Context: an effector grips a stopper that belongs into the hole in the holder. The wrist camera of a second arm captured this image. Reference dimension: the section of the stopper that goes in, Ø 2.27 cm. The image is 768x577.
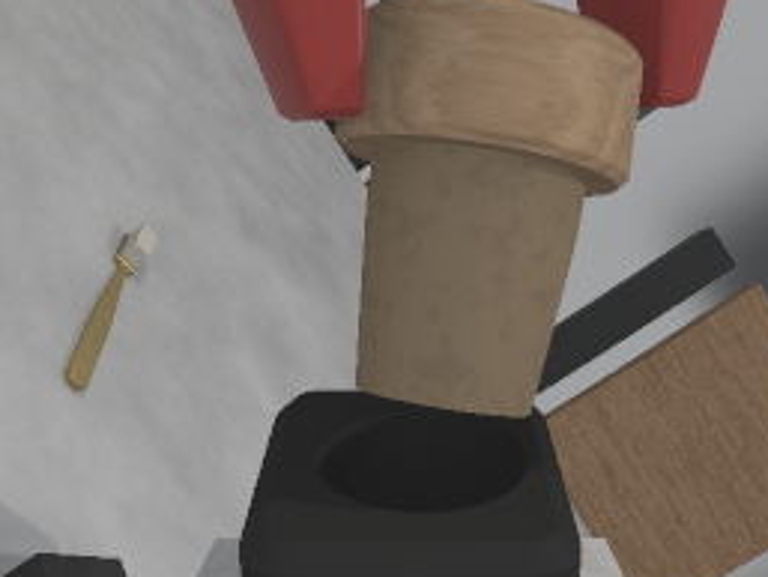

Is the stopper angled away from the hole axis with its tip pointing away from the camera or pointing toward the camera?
Toward
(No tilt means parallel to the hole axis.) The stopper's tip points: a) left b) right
a
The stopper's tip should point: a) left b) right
b
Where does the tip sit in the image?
(442, 400)
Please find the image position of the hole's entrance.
(422, 456)
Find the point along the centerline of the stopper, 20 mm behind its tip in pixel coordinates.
(472, 214)
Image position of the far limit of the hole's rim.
(423, 411)
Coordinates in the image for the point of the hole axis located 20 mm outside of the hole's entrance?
(423, 279)
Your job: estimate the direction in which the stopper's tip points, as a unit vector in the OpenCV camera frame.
[-0.16, 0.99, 0.00]
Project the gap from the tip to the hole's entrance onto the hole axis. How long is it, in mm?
6.1 mm
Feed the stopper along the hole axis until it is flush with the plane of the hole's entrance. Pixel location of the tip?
(441, 451)
